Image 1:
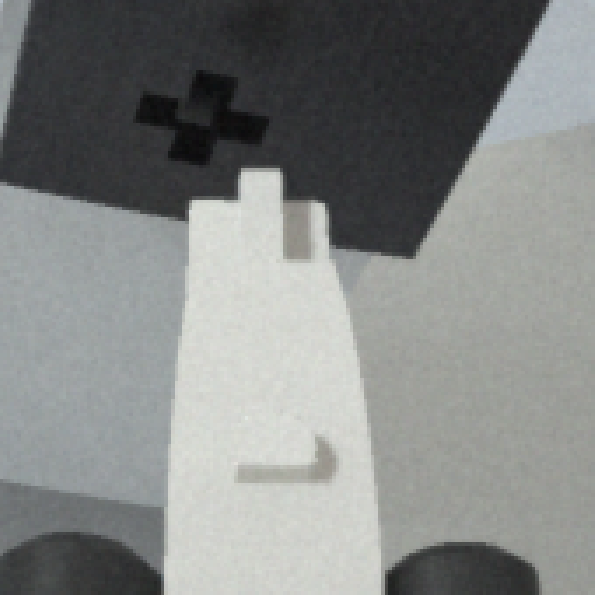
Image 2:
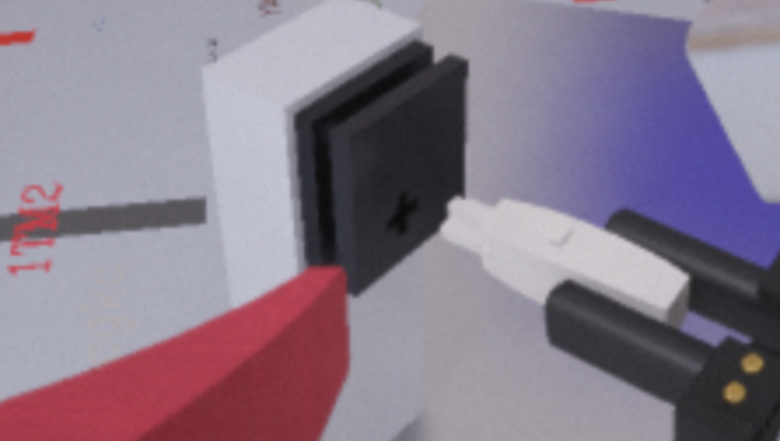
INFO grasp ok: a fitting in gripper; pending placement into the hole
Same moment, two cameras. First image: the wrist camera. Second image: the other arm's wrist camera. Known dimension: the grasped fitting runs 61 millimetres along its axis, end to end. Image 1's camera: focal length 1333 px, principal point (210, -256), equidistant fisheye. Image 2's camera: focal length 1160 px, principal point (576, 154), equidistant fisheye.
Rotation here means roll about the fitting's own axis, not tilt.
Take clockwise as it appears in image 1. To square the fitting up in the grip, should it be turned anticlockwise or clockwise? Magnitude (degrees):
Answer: 0°
